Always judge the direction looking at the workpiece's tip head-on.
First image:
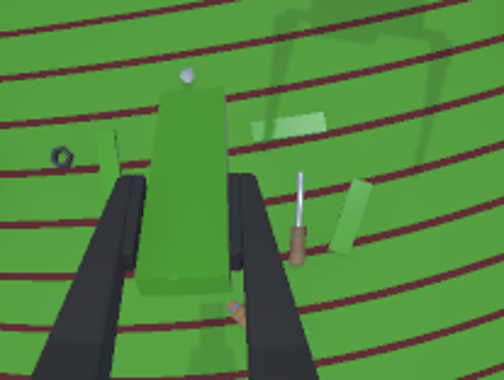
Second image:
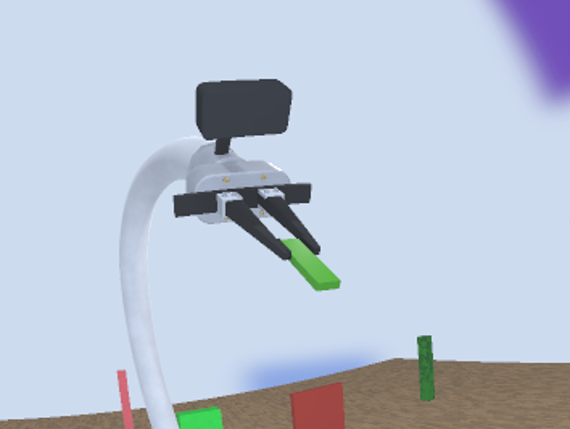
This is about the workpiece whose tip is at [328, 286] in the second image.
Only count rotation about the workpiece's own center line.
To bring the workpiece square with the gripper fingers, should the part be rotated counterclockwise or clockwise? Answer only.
Counterclockwise
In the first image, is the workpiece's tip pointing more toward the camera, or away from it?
Away
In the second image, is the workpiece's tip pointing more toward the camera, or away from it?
Toward
